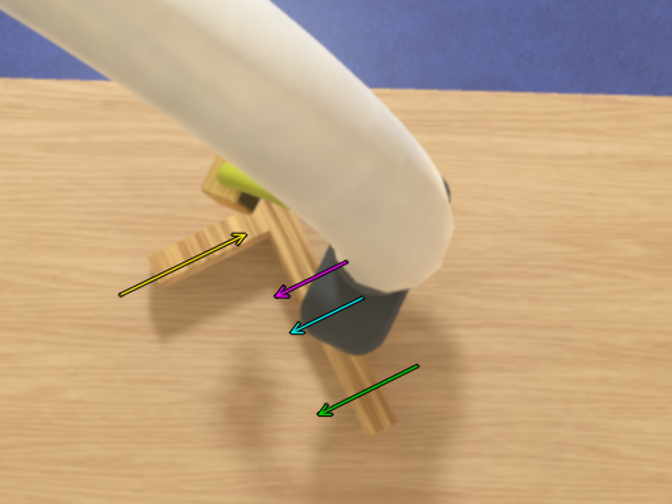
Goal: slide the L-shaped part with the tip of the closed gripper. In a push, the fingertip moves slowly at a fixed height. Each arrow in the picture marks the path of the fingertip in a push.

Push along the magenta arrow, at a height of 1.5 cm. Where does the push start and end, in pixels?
From [346, 262] to [276, 296]

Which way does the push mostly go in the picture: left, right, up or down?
left

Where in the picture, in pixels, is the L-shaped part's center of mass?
[287, 292]

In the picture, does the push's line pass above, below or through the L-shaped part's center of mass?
Through it

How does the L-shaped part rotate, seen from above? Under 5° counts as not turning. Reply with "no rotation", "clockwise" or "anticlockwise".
no rotation
